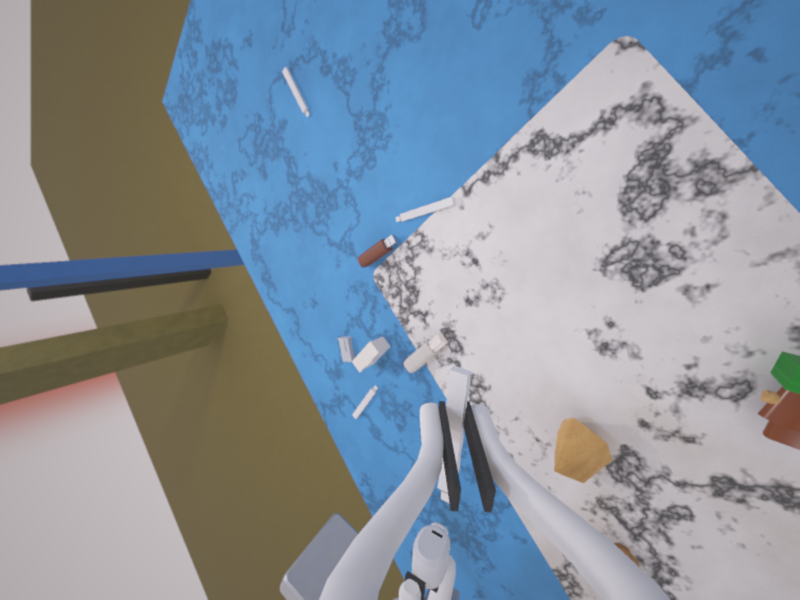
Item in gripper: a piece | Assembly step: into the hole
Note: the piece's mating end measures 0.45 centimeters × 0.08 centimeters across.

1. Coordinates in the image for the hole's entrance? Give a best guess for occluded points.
(437, 533)

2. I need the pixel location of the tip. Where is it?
(445, 500)

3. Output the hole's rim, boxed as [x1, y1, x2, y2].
[431, 529, 443, 538]

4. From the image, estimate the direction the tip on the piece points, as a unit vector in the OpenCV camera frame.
[-0.03, 0.94, 0.35]

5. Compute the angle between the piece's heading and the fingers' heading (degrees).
91 degrees

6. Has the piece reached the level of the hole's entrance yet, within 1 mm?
no

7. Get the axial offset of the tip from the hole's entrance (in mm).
18.5 mm

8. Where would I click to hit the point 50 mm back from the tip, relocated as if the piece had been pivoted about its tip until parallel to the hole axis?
(457, 403)

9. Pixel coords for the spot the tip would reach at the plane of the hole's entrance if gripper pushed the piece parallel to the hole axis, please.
(442, 530)

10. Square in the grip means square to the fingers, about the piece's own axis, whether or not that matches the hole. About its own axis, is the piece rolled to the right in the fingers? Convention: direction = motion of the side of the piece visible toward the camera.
no

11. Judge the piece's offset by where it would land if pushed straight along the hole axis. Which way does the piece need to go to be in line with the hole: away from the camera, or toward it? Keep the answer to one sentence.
It needs to go toward the camera.

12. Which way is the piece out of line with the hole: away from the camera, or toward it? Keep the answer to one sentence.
It is out of line away from the camera.

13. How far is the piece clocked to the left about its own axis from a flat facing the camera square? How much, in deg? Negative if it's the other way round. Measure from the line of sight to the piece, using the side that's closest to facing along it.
+18

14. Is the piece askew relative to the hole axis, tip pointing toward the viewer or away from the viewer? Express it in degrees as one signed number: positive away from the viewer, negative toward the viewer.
0
